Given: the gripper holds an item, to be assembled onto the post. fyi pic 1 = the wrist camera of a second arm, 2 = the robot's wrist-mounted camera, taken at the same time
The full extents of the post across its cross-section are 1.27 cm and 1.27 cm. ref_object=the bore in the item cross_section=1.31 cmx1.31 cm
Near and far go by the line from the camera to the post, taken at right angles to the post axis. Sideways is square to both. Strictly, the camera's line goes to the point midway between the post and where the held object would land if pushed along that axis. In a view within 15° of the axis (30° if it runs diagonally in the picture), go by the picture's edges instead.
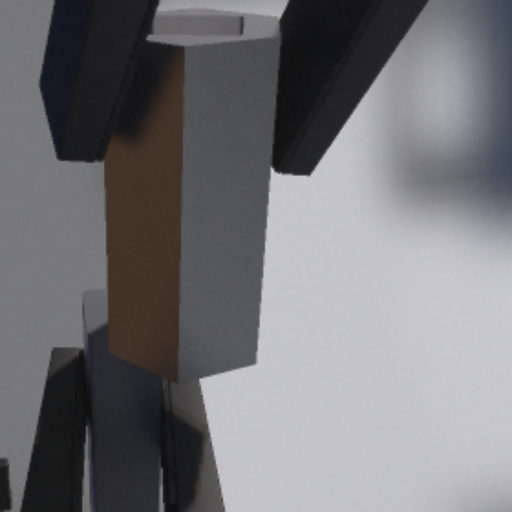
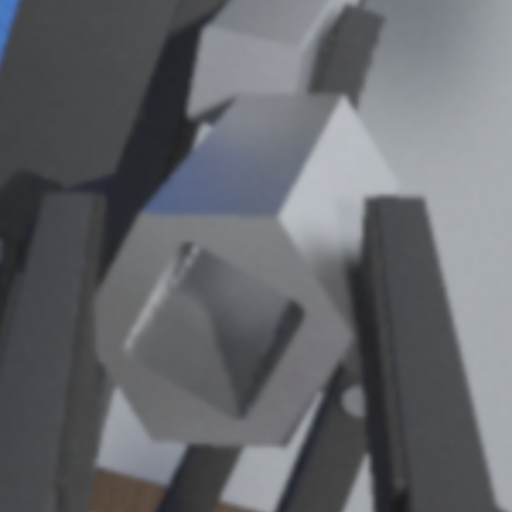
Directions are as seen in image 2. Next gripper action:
Swing the item's rear end 4° away from the camera, pivoting on its leading end. Turn it 16° counterclockwise, as seen from its rear end. Shift the item 11.3 mm left and 7.2 mm towards the camera. Then slide it straight on.
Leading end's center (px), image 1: x=185, y=336
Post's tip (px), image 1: x=122, y=309
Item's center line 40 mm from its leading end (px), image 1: x=191, y=86
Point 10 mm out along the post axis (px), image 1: x=121, y=258
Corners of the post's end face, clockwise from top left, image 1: x=81, y=290, x=153, y=285, x=165, y=328, x=87, y=335
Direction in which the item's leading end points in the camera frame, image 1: [0.01, 0.90, 0.44]
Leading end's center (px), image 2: x=295, y=181
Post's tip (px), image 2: x=244, y=85
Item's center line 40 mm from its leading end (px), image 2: x=231, y=299
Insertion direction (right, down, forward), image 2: [0.19, -0.24, 0.95]
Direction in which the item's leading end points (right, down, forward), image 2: [0.18, -0.17, 0.97]
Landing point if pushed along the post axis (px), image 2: x=296, y=178
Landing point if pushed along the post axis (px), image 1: x=184, y=342
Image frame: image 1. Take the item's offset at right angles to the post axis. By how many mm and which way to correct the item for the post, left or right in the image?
10.3 mm left
